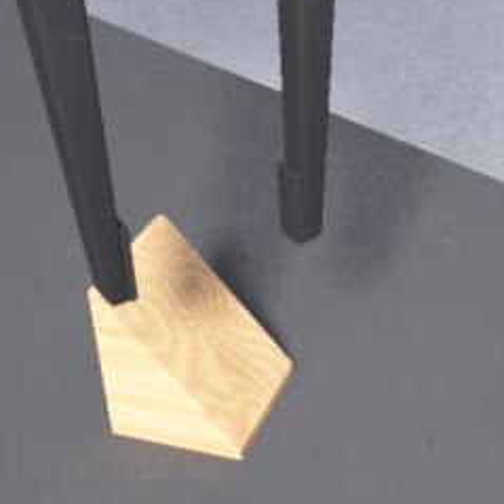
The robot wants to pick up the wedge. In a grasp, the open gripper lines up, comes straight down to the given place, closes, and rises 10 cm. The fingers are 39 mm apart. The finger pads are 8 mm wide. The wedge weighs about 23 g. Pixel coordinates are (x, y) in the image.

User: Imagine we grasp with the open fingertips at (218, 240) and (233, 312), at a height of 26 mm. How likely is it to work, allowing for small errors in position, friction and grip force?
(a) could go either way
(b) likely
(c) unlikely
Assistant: c
